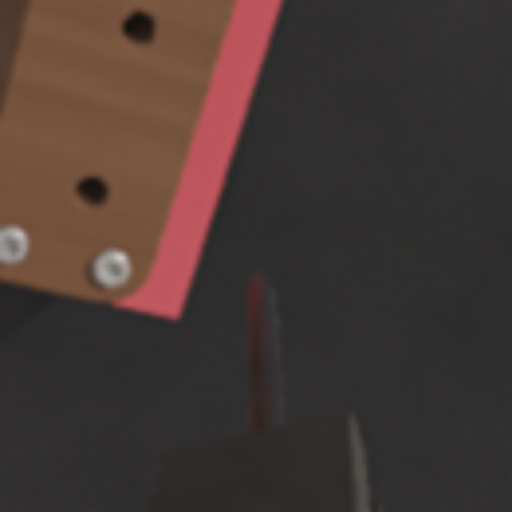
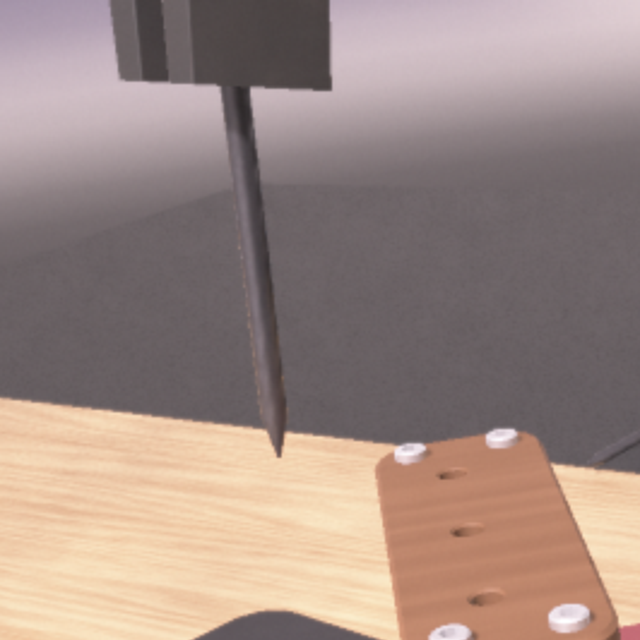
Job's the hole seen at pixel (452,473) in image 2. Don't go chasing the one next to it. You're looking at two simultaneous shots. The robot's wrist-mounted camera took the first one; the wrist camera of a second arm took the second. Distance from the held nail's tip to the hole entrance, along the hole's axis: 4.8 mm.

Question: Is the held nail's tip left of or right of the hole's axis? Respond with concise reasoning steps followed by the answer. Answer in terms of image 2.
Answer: Tip at [279, 457], hole at [452, 473]
Gap along the axis ≈ 4.8 mm
Pushed straight in, it lands at [287, 491]
Its miss has a component of 165.2 px left
Scale that way ≈ 7.29 px/mm
Offset = 165.2 / 7.29 = 22.7 mm
So: Left

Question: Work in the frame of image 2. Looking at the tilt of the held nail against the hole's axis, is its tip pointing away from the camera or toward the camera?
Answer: Toward

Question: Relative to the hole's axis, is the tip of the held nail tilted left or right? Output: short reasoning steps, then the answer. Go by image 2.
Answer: Tip at [279, 457]
30 mm back along its center line: [250, 219]
If it were straight, that would be at [221, 225]
The difference has a component of 28.3 px right
At about 8.05 px/mm, that's 28.3 / 8.05 = 3.5 mm
Its tail end leans asin(3.5 / 30) = 7° that way, so its tip points left
So: Left
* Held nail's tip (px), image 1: [259, 273]
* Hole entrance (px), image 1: [91, 192]
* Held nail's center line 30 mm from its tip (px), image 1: [266, 405]
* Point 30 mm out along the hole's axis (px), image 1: [113, 284]
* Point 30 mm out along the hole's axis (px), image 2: [411, 245]
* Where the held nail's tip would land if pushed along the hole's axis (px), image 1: [252, 259]

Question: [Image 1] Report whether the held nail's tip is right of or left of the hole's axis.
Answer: Right
